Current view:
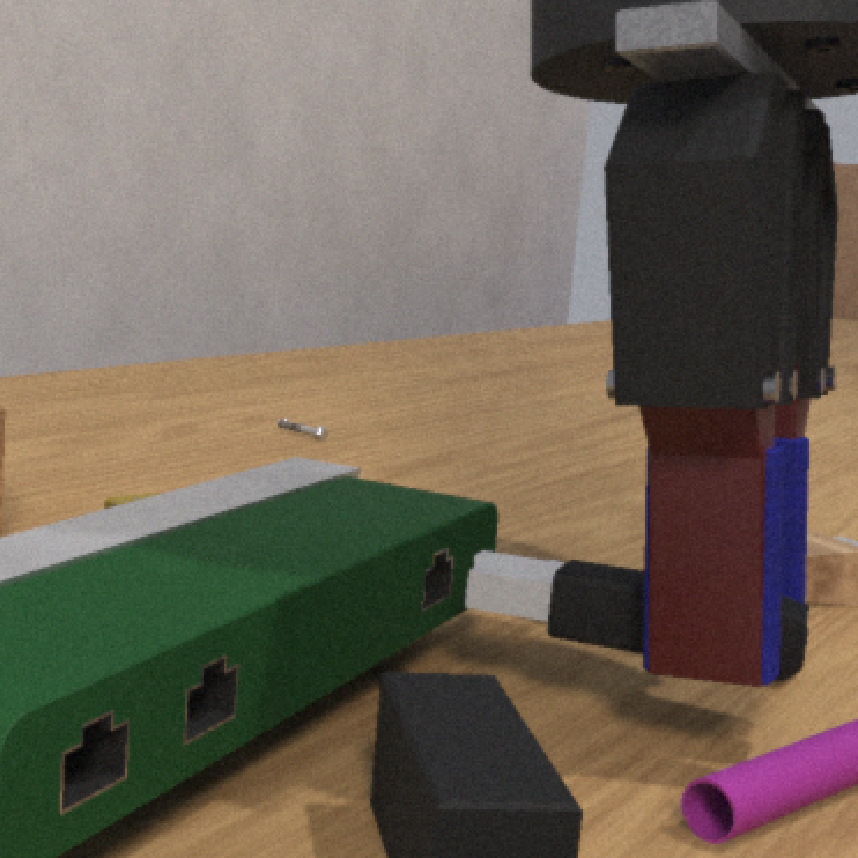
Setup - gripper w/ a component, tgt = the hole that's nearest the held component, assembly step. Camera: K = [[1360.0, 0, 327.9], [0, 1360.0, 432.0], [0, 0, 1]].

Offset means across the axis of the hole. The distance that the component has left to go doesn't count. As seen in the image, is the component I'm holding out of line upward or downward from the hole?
upward
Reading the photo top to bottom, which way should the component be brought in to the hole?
Toward the bottom
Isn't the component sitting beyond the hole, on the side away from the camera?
No
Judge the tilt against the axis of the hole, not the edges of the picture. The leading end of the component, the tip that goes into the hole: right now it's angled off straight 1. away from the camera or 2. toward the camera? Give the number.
2
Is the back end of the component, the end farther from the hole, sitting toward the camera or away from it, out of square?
Away from it
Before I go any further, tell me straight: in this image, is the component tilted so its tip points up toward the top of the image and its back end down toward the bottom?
No
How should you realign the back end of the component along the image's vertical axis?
Tilt it down
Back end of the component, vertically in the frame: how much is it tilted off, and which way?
2°, up
